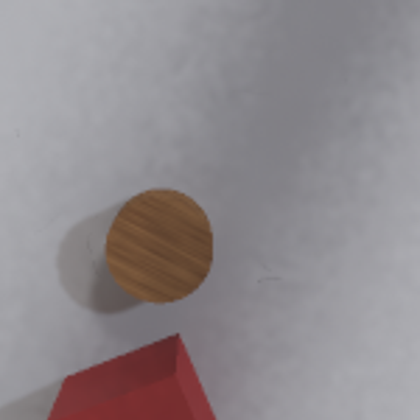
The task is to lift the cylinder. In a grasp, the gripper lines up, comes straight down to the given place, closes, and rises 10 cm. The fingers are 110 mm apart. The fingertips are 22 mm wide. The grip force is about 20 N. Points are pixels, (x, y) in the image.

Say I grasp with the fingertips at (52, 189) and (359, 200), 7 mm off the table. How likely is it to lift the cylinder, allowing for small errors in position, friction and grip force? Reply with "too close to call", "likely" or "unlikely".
too close to call
